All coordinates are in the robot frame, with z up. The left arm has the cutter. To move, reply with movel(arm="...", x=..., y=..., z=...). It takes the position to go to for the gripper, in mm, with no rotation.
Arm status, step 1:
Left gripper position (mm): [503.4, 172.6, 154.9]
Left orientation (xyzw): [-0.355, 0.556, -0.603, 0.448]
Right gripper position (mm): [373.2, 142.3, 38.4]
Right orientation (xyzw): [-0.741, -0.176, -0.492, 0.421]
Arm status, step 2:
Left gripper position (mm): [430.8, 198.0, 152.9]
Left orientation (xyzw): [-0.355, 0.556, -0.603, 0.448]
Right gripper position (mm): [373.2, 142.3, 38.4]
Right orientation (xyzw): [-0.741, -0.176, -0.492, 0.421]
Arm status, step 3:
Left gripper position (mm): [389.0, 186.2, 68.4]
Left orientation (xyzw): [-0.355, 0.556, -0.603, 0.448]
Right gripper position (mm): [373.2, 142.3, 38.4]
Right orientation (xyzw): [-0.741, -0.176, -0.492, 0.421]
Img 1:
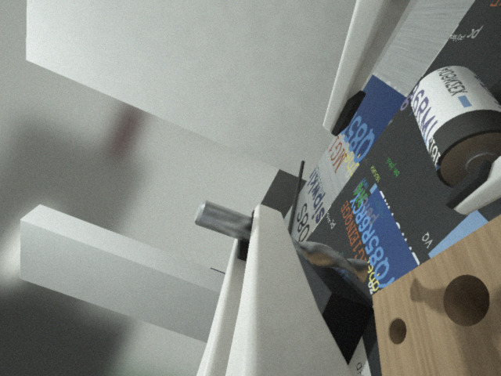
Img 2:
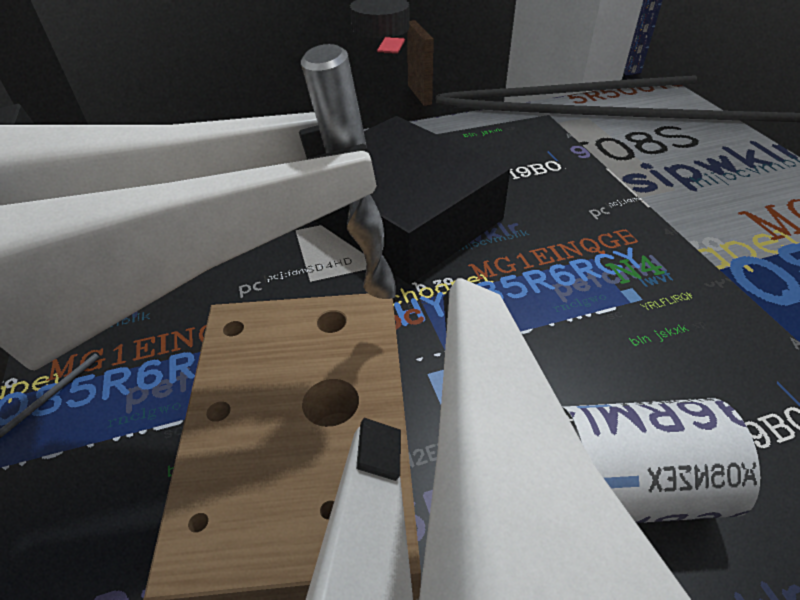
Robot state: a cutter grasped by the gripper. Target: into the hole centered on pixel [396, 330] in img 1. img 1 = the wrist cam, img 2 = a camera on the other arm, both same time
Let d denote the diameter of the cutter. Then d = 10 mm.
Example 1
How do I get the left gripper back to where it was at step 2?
movel(arm="left", x=430.8, y=198.0, z=152.9)
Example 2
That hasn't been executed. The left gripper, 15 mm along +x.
movel(arm="left", x=404.0, y=186.2, z=68.4)
